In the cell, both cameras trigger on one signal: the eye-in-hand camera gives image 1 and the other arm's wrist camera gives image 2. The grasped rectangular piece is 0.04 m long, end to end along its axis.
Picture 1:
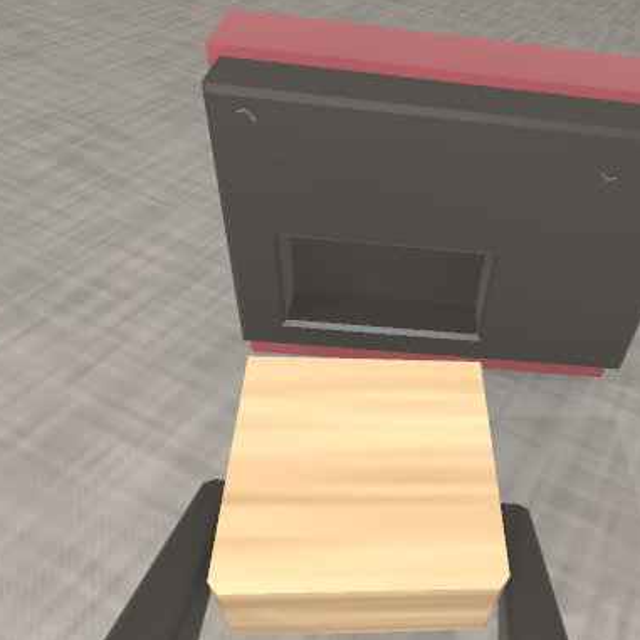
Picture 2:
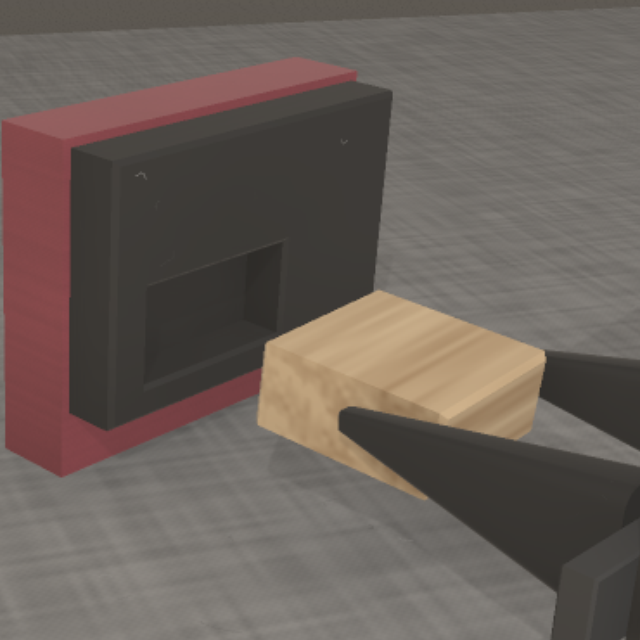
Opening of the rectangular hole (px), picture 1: (384, 291)
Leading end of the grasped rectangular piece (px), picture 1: (366, 387)
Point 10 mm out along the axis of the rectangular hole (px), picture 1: (381, 323)
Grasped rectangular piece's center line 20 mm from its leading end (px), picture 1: (364, 486)
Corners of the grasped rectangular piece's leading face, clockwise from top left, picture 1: (257, 355), (471, 361), (460, 415), (266, 412)
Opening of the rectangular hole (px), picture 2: (218, 312)
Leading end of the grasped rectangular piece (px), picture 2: (315, 353)
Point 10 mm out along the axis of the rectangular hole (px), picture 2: (254, 326)
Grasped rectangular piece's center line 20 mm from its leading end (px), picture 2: (400, 388)
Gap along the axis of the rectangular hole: 0.027 m
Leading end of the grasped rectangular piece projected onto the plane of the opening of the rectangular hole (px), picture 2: (213, 313)
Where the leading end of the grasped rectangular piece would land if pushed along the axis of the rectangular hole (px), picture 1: (377, 290)

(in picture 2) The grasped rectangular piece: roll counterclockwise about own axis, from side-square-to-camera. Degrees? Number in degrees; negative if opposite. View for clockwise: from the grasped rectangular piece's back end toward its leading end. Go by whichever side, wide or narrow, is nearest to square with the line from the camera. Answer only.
+29

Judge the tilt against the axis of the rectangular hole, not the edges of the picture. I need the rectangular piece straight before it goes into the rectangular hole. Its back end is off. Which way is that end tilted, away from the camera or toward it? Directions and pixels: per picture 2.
Away from the camera.

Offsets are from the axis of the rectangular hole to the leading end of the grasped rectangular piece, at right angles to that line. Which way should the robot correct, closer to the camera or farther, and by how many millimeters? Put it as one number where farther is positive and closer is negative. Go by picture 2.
+2 mm

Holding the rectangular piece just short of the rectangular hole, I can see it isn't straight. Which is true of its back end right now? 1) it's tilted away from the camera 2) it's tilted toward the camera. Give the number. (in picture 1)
1

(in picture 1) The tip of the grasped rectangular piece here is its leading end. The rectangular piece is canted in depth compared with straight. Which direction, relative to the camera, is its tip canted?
Toward the camera
